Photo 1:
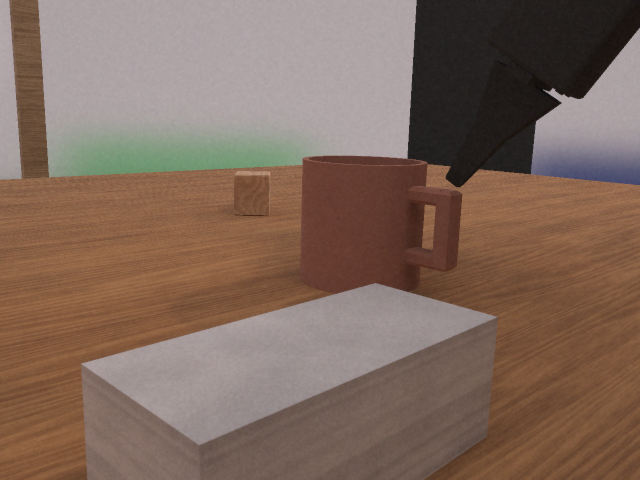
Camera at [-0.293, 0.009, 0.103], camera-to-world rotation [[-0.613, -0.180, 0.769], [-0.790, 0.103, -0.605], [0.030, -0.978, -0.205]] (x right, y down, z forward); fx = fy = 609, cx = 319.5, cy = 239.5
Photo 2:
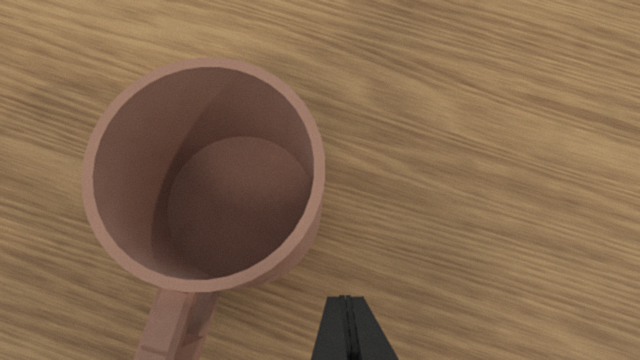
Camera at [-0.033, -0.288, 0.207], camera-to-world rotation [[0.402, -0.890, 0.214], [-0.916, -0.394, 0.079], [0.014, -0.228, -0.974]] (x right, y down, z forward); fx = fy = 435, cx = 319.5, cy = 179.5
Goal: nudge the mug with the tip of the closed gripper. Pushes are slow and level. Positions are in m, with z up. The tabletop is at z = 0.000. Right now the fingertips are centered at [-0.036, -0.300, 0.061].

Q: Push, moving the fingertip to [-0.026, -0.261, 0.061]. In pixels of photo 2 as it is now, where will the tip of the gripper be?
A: [248, 229]

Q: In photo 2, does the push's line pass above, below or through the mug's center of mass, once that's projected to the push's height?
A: Through it

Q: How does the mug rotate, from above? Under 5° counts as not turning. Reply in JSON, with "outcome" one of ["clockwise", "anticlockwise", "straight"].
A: {"outcome": "straight"}

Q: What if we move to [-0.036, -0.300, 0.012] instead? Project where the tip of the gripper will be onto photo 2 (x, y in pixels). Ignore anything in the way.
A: [336, 301]

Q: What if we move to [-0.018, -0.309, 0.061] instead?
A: [389, 267]

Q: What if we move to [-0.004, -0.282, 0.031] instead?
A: [329, 210]
